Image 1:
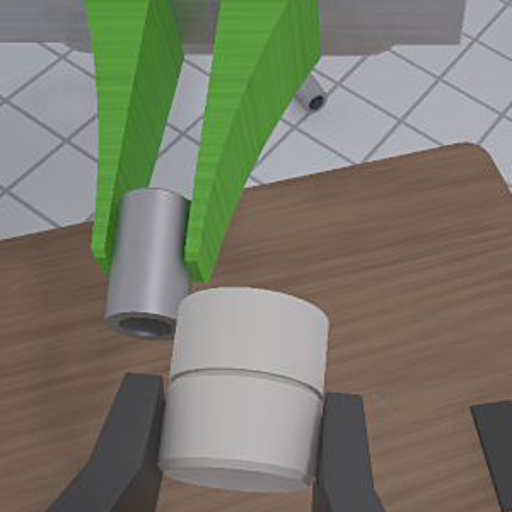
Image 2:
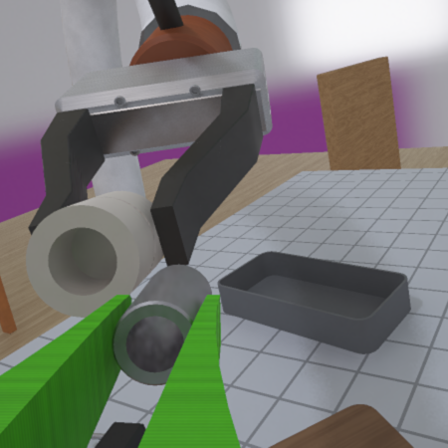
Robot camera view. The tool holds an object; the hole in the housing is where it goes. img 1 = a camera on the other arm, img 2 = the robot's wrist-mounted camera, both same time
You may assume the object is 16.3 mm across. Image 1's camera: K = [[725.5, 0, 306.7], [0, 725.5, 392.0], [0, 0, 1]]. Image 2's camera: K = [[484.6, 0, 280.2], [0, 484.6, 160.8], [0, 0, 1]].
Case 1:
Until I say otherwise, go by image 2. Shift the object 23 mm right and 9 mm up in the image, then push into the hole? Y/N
No. That move goes the wrong way. Tilt the object's back end 3° left, pivoting on its leading end. Move the object 23 mm left and 9 mm up in the image. Then guide it straight in.
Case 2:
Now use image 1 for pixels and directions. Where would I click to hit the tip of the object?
[146, 327]
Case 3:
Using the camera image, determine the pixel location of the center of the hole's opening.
[254, 318]
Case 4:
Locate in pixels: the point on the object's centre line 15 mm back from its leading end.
[153, 258]
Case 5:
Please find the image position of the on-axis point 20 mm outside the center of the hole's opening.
[264, 221]
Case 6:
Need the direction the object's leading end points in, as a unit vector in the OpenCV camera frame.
[-0.04, 0.96, -0.27]
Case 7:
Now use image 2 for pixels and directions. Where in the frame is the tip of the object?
[178, 297]
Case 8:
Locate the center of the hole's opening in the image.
[82, 261]
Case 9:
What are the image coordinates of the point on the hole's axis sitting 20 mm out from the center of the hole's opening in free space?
[42, 287]
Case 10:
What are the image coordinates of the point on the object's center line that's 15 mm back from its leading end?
[167, 320]
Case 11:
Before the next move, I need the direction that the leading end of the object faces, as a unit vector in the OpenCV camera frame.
[-0.05, -0.05, 1.00]
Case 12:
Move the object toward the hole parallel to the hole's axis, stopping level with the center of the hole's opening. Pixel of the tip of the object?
[179, 297]
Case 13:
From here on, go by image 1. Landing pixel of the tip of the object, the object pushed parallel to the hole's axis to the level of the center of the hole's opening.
[146, 329]
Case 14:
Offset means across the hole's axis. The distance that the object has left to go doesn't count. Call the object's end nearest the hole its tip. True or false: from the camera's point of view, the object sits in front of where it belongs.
False
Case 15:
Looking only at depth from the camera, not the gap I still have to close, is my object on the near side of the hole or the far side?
It's on the far side.
